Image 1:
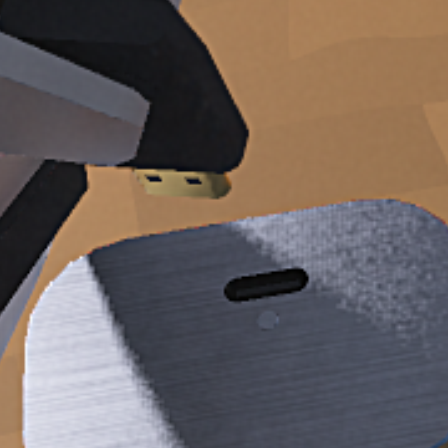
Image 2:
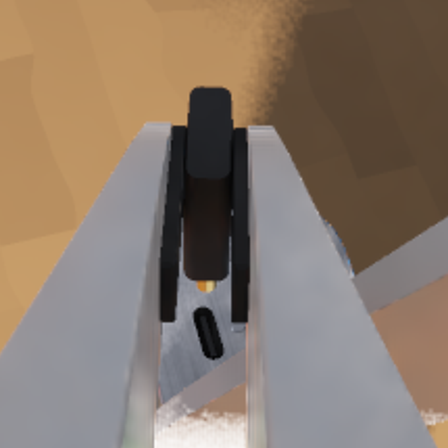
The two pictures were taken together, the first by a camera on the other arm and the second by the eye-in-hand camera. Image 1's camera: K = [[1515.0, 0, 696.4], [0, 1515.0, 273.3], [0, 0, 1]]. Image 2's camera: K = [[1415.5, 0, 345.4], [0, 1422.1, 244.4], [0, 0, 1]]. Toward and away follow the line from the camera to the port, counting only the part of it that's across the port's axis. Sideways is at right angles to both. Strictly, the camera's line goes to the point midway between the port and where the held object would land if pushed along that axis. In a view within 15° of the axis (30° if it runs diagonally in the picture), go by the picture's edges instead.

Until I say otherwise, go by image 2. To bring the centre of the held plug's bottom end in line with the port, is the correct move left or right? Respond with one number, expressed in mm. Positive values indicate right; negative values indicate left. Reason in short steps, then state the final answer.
Tip at [207, 266], port at [208, 332]
Gap along the axis ≈ 19.0 mm
Pushed straight in, it lands at [205, 347]
Its miss has a component of 2.3 px left
Scale that way ≈ 7.35 px/mm
Offset = 2.3 / 7.35 = 0.3 mm
Final answer: 0.3
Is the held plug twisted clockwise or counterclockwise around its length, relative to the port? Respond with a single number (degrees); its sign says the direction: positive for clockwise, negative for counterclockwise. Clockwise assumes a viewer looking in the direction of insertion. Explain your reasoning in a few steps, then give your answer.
Across its tip, its midline runs from [197, 265] to [217, 266]
Matched to the port, that would run from [197, 267] to [216, 264]
So it's rolled about 15° clockwise
Final answer: 15
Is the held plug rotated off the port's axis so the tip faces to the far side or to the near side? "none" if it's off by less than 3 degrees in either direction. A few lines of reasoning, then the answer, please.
If it were straight, the held plug would be seen about 35° from end-on
It's seen about 35° from end-on
Its back end leans 35 - 35 = 0°
Final answer: none
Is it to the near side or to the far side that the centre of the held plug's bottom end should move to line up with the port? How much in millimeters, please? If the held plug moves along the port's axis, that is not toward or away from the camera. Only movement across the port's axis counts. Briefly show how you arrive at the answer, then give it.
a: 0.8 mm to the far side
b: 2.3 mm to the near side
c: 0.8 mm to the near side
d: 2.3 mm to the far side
Image 2: tip at [207, 266], port at [208, 332]
Image 1: tip at [188, 186], port at [266, 284]
Let g be the gap along the axis, d the offset away from image 2's camera, and s the offset to the right in image 2
s ≈ -0.3 mm
In image 2 it looks 8.3 mm out along the axis: 0.54 g + 0.84 d = 8.3
In image 1 it looks 11.4 mm out along the axis: 0.53 g - 0.52 d - 0.68 s = 11.4
Solving: g = 18.9 mm, d = -2.3 mm
Final answer: d
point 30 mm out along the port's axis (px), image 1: [173, 125]
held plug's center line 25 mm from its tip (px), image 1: [87, 21]
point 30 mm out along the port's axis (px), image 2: [211, 197]
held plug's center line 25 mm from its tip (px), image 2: [209, 135]
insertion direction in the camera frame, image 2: [-0.09, 0.59, 0.80]
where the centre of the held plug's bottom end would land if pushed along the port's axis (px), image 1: [245, 281]
